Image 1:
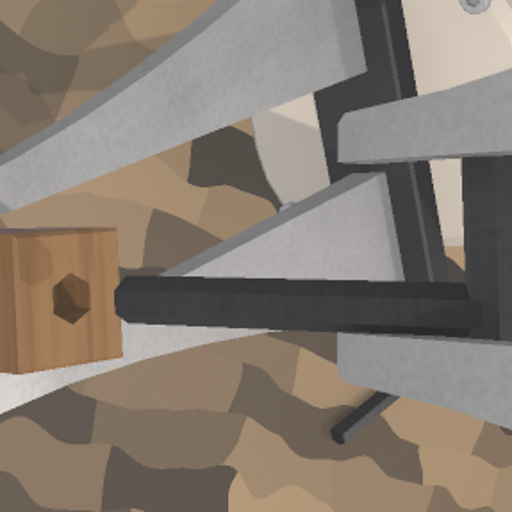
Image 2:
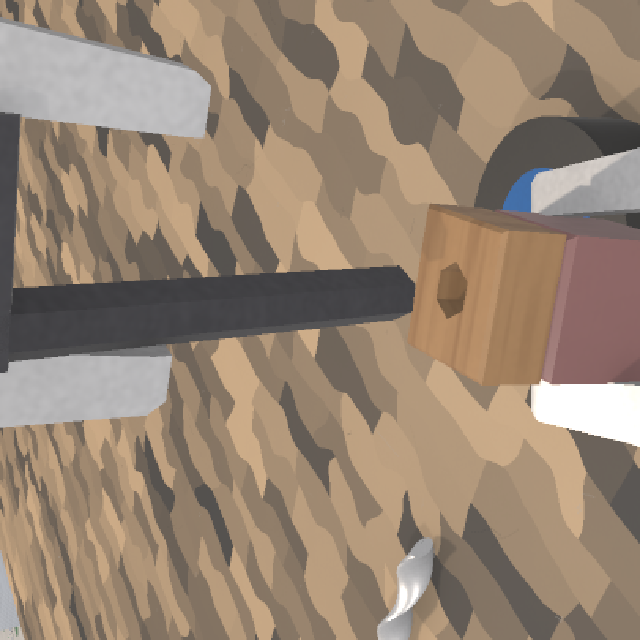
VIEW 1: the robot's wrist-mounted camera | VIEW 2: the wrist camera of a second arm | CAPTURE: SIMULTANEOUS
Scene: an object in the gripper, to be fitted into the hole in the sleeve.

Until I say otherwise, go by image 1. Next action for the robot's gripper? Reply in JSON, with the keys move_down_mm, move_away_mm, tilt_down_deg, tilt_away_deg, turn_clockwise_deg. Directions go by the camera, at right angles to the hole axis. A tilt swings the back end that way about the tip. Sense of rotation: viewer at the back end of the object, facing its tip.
{"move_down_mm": 0.2, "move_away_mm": -1.7, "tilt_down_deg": 1, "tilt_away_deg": -16, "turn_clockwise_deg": 2}
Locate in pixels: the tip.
(124, 299)
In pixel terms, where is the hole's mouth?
(71, 298)
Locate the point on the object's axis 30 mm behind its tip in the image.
(399, 308)
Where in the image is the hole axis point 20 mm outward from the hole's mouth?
(200, 305)
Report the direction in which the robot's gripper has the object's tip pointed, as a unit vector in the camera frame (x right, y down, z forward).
[-0.88, 0.01, 0.48]
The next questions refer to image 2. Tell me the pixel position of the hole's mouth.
(451, 290)
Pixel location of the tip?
(398, 292)
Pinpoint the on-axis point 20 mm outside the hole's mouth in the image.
(251, 282)
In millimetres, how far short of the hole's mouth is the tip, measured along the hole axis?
6.7 mm
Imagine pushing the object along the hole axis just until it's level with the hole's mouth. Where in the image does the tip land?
(461, 295)
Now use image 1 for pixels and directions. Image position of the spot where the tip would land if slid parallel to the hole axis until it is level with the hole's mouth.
(84, 297)
